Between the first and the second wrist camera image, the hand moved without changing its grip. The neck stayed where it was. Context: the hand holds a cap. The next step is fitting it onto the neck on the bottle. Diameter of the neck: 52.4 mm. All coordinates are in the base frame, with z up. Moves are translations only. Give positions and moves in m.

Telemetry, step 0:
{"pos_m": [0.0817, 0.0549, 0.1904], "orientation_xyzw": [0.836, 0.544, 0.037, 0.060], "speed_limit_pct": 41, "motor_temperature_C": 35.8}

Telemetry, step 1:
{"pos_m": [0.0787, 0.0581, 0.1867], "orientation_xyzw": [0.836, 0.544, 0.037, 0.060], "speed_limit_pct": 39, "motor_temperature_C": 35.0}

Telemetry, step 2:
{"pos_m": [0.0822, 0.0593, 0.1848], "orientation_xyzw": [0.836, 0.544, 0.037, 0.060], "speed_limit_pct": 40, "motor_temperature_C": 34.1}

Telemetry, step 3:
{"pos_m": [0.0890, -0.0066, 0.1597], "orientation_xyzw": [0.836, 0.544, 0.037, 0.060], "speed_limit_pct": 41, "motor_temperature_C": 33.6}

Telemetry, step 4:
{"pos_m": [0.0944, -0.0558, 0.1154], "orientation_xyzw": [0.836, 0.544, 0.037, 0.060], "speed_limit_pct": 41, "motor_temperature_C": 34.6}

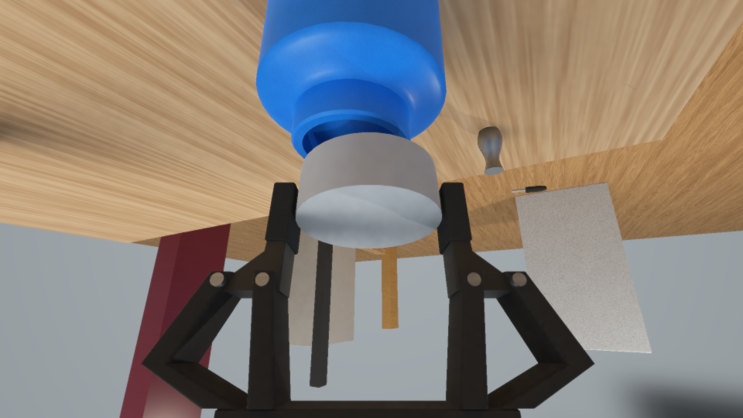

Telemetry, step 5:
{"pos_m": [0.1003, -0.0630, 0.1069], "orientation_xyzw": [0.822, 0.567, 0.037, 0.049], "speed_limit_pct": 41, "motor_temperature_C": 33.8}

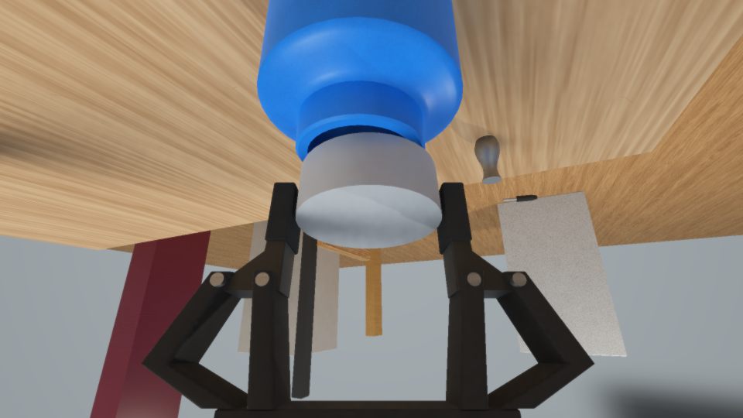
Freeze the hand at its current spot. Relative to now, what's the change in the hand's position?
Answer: [0.0000, 0.0000, 0.0000]
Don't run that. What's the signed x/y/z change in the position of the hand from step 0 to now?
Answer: [0.0186, -0.1179, -0.0835]
